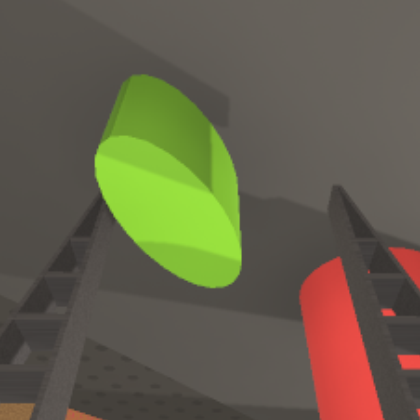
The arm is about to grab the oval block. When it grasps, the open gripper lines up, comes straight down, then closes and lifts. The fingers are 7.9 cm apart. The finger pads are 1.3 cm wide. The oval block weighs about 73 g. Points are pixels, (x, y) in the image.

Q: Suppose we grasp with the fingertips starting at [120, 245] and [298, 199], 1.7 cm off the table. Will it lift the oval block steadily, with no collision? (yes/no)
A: yes
